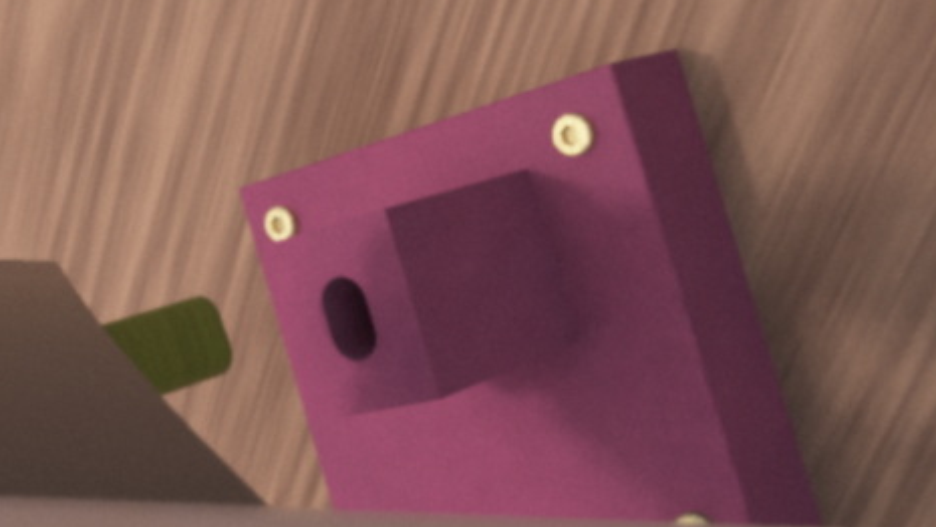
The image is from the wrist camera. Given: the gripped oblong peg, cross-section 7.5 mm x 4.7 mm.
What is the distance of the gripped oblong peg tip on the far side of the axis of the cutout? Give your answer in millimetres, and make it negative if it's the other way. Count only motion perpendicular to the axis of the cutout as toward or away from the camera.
4

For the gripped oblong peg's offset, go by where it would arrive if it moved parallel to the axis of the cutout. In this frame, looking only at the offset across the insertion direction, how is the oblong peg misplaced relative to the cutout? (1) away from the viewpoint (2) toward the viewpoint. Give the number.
1

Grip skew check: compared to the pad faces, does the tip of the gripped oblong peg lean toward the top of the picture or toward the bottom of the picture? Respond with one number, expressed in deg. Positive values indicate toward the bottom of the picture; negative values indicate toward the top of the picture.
0

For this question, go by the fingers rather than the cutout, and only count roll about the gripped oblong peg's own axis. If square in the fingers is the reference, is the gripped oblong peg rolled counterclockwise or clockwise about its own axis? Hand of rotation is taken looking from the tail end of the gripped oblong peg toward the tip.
Counterclockwise

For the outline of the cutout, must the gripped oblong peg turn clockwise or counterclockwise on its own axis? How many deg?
3° clockwise

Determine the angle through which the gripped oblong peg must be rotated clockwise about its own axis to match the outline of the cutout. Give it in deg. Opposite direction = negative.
3
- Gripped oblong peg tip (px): (209, 335)
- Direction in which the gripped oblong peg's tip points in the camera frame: [0.73, -0.19, 0.65]
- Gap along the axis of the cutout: 14 mm
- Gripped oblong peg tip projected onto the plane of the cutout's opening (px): (308, 303)
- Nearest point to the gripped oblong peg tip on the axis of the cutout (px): (250, 352)
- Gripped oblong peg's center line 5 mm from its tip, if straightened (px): (171, 347)
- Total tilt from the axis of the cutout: 0°
